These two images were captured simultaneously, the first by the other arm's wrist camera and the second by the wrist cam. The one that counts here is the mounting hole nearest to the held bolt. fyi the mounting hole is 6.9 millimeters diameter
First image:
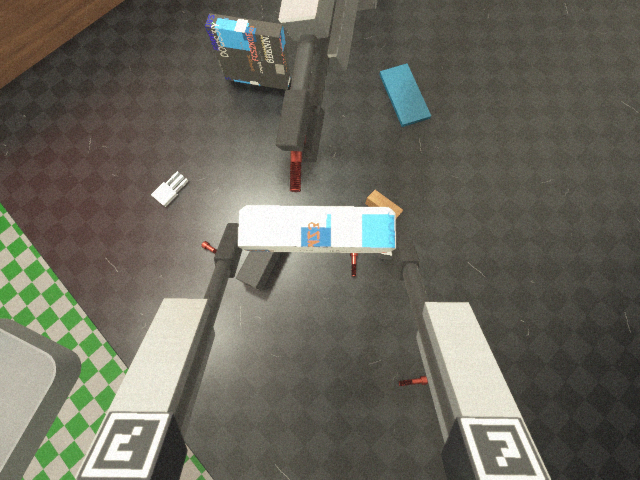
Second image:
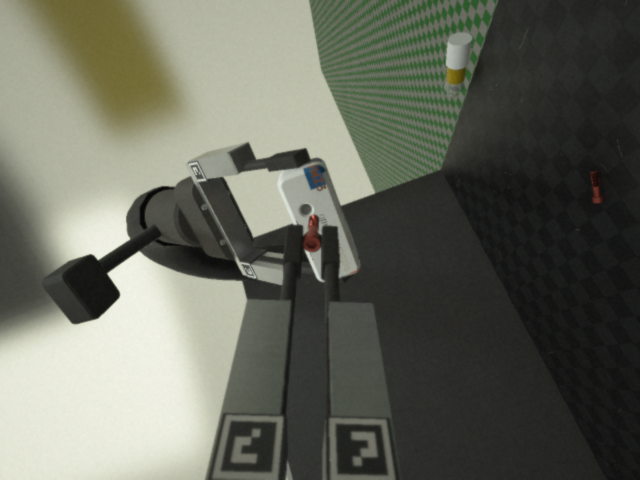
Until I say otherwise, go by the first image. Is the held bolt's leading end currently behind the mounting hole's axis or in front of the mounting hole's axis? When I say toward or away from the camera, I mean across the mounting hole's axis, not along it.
behind

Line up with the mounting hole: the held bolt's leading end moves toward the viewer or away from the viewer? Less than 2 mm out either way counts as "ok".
toward

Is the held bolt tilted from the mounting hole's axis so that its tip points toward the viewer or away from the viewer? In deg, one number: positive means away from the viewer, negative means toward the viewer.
+2

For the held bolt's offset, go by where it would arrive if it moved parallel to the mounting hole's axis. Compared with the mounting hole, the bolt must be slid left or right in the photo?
Left

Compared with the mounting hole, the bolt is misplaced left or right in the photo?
Right
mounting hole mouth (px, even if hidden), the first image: x=288, y=209
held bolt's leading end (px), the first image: x=295, y=191
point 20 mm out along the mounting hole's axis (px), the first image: x=289, y=170
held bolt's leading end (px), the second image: x=314, y=219
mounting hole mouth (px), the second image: x=306, y=210
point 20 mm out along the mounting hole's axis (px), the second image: x=305, y=223
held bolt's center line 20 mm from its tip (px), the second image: x=312, y=234
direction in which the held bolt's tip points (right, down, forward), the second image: [0.03, -0.44, 0.90]
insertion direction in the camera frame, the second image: [0.00, -0.42, 0.91]
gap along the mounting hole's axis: 10.4 mm
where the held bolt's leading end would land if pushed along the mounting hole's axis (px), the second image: x=314, y=212
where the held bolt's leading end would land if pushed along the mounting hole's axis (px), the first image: x=294, y=211

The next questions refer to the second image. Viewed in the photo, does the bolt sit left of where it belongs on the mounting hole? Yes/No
No
